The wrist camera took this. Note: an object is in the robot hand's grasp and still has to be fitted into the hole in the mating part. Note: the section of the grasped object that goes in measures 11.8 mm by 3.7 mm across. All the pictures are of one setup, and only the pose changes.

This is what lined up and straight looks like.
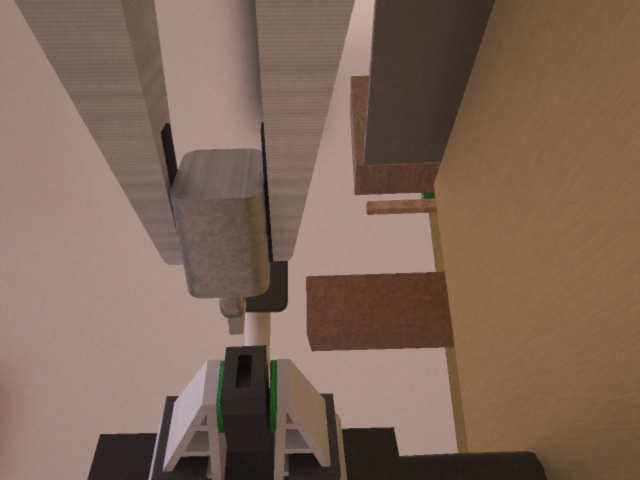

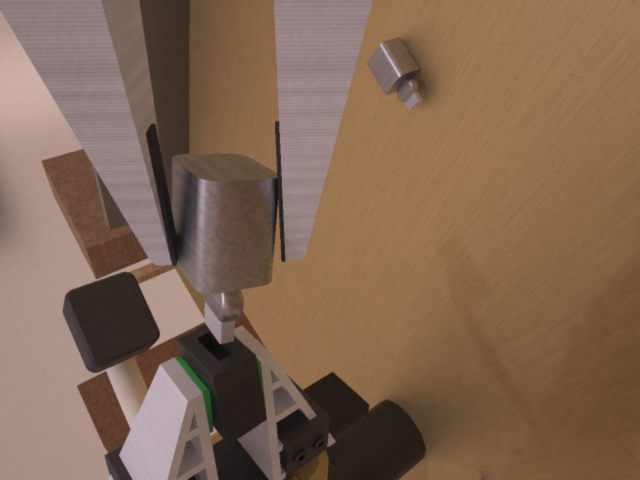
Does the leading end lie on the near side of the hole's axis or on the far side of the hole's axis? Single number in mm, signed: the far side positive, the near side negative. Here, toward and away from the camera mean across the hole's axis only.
0.8
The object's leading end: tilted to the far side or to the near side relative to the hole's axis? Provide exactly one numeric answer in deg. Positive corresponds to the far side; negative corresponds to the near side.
-4
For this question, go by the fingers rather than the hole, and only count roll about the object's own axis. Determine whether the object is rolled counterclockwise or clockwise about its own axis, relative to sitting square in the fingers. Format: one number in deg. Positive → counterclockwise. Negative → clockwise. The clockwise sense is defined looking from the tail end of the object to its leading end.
28
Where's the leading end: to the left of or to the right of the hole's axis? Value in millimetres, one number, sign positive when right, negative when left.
1.8
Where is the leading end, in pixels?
(218, 331)
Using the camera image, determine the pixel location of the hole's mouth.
(214, 345)
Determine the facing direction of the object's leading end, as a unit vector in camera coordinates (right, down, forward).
[-0.11, 0.93, 0.36]
